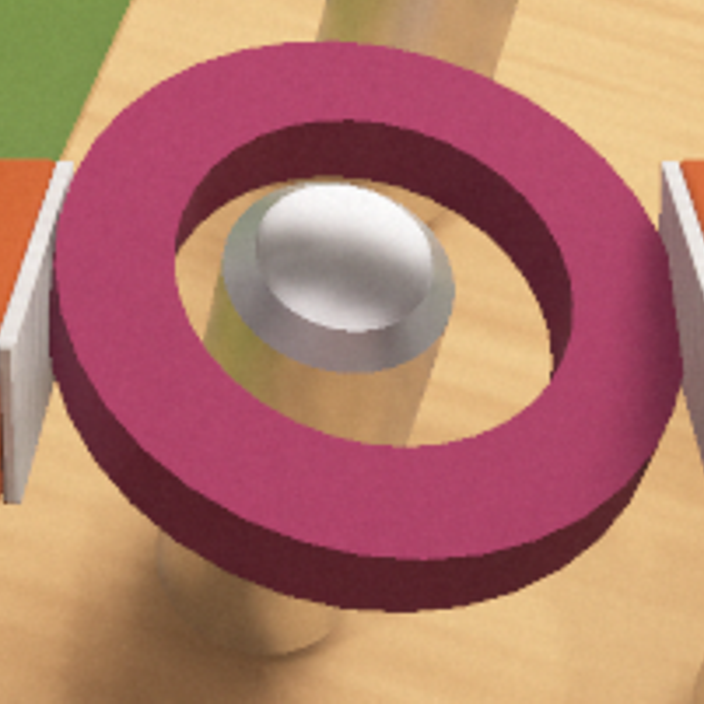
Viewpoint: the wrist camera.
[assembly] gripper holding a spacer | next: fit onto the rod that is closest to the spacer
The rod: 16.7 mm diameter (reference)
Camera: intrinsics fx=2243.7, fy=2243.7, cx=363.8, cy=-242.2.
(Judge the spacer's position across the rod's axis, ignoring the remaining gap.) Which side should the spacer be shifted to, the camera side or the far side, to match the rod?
The far side, 13 mm.
